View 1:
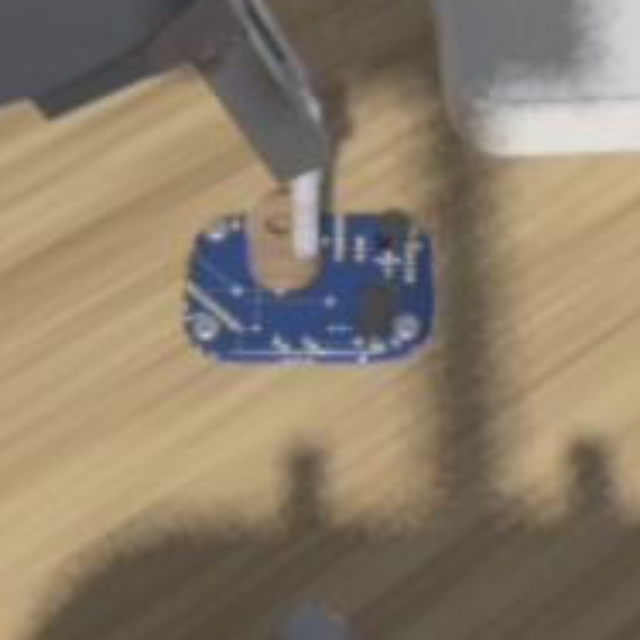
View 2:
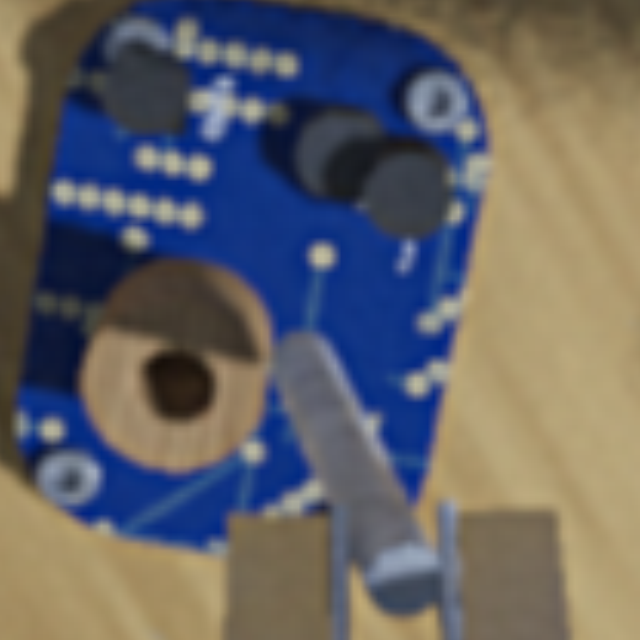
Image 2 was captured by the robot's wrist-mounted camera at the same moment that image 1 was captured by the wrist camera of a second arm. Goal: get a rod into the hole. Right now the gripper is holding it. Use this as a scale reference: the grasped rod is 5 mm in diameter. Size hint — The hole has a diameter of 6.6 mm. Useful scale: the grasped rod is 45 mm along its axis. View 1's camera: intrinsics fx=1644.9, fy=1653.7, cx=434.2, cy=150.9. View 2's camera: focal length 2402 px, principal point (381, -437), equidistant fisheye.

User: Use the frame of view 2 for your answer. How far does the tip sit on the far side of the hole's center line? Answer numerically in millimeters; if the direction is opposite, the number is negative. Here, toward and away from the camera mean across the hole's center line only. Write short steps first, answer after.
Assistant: View 2: tip at (300, 361), hole at (174, 386)
View 1: tip at (305, 245), hole at (281, 221)
Let g be the gap along the axis, d the offset away from view 2's camera, and s the offset to the right in view 2
s ≈ 9.6 mm
In view 2 it looks -4.1 mm out along the axis: 0.34 g + 0.94 d - 0.07 s = -4.1
In view 1 it looks -5.0 mm out along the axis: 0.67 g + 0.05 d - 0.74 s = -5.0
Solving: g = 3.5 mm, d = -4.9 mm
Final answer: -4.9
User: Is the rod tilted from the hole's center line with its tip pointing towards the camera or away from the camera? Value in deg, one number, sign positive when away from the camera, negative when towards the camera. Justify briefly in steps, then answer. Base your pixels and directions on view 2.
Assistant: Tip at (300, 361)
30 mm back along its center line: (364, 496)
If it were straight, that would be at (290, 502)
The difference has a component of 14.0 px towards the camera
At about 13.53 px/mm, that's 14.0 / 13.53 = 1.0 mm
Its tail end leans asin(1.0 / 30) = 2° that way, so its tip points away from the camera
Final answer: 2
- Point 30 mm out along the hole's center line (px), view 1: (274, 113)
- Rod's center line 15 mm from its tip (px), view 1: (305, 203)
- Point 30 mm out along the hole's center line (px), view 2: (143, 527)
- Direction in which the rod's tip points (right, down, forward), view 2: [-0.17, 0.01, 0.98]
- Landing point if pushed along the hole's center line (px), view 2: (301, 346)
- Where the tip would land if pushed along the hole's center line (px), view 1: (306, 258)
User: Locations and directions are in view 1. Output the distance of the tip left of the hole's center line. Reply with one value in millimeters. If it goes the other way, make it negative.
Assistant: -4.4
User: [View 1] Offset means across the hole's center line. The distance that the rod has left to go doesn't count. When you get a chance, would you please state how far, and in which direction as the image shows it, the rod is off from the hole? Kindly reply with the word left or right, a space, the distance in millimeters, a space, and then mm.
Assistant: right 4.4 mm
